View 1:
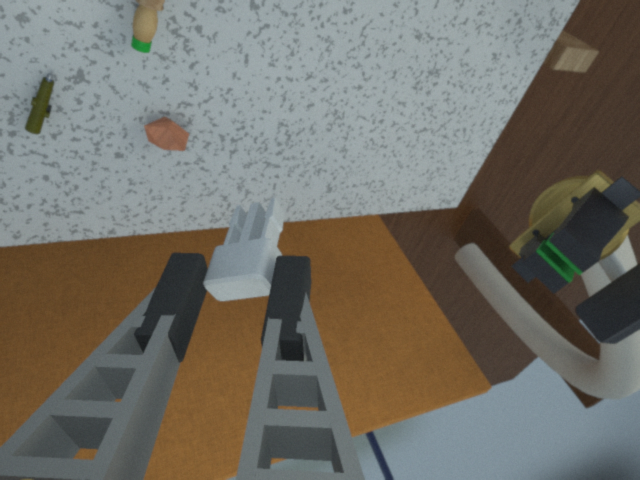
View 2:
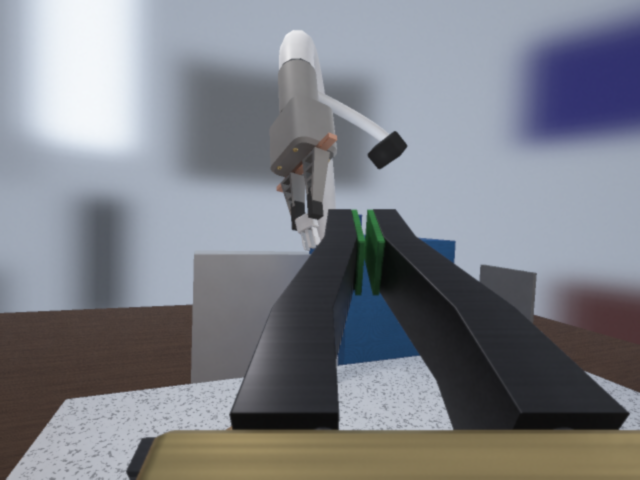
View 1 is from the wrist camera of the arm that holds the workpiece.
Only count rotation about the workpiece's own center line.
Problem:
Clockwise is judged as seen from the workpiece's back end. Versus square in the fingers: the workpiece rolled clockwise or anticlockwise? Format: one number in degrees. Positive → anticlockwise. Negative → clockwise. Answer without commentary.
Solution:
+20
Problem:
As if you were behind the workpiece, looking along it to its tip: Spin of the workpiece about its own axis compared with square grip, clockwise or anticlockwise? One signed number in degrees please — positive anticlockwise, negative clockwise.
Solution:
+20
